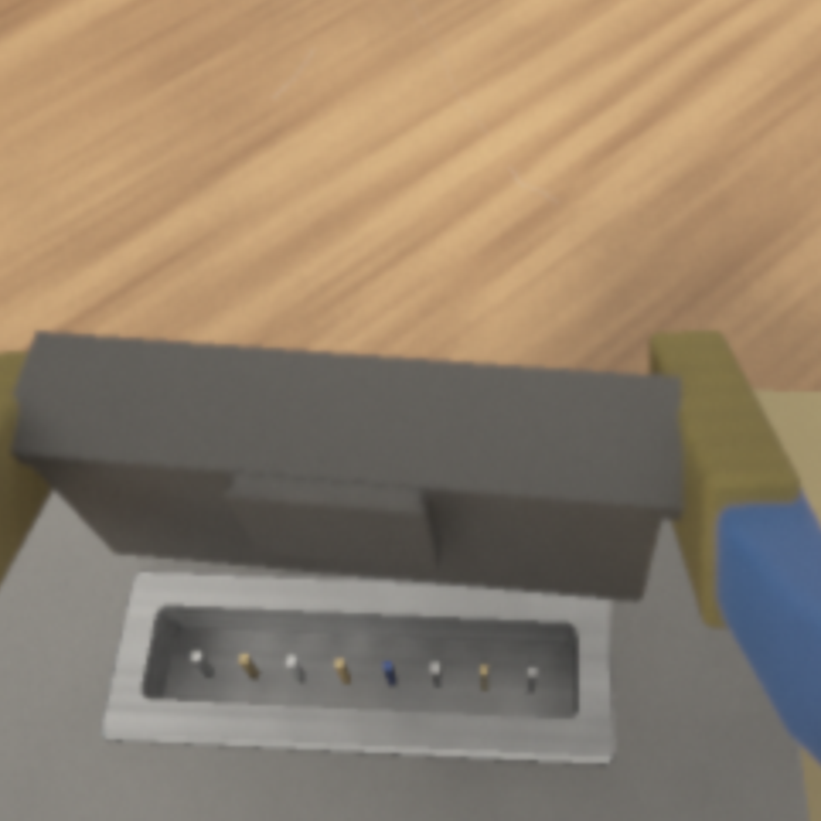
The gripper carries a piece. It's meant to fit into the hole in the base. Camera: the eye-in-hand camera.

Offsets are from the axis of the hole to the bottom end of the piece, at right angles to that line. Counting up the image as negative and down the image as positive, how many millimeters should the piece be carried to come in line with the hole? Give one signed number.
+2.4 mm

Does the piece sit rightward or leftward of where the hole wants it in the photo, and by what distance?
Rightward, 3.5 mm

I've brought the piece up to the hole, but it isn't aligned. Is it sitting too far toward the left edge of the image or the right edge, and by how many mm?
The right edge, 3.5 mm

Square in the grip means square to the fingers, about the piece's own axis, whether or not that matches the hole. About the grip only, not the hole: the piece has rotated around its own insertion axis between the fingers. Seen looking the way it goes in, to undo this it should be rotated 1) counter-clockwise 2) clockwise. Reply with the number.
1

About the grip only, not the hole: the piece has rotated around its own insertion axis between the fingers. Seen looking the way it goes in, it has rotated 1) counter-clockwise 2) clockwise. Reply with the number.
2

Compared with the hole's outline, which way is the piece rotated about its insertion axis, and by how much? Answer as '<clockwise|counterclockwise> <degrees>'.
clockwise 3

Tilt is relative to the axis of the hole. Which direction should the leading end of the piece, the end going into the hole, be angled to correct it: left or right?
left

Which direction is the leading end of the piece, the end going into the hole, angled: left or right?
right
